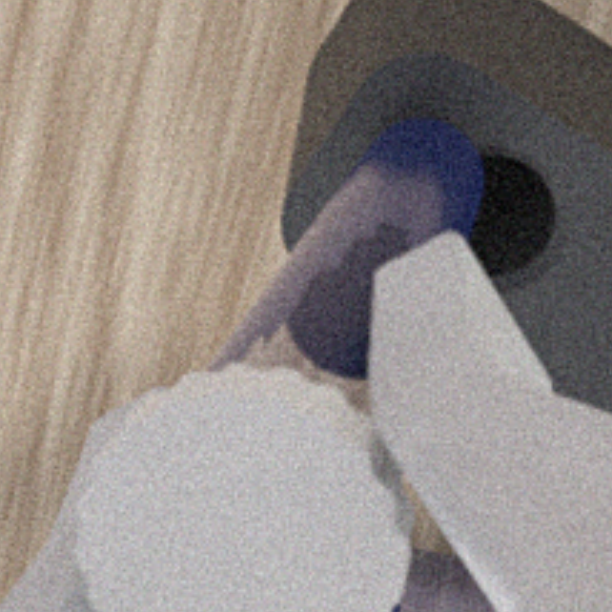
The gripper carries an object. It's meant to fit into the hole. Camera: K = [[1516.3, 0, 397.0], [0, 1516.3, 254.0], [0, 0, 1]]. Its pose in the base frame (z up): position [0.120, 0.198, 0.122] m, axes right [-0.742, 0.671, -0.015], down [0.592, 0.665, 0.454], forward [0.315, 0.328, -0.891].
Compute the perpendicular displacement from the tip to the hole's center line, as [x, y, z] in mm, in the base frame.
[-1.5, 11.6, 0.0]
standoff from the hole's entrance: 2 mm
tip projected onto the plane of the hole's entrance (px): (423, 171)

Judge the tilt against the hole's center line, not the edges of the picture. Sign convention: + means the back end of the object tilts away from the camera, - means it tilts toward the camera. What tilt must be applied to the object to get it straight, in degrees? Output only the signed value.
+13

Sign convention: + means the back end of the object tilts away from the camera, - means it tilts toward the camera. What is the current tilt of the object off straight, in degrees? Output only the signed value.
-13

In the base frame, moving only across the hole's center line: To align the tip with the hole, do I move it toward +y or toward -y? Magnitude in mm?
+y, 12 mm

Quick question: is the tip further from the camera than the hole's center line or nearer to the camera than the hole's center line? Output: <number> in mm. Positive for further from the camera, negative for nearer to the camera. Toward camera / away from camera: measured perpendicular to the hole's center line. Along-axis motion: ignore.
-8
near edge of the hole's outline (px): (486, 159)

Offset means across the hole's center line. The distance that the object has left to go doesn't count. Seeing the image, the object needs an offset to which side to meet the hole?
The right

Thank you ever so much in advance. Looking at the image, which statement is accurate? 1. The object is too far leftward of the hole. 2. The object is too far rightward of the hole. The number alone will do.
1
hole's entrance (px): (488, 222)

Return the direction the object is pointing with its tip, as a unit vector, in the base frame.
[0.08, 0.23, -0.97]

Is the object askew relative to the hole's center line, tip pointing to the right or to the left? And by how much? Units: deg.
right, 5°

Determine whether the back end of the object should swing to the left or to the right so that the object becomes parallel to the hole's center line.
right
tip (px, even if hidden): (423, 177)

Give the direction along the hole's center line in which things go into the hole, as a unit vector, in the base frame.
[0.00, 0.00, -1.00]

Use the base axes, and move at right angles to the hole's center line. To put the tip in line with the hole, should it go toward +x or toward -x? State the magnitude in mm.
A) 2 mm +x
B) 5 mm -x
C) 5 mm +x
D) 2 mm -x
D
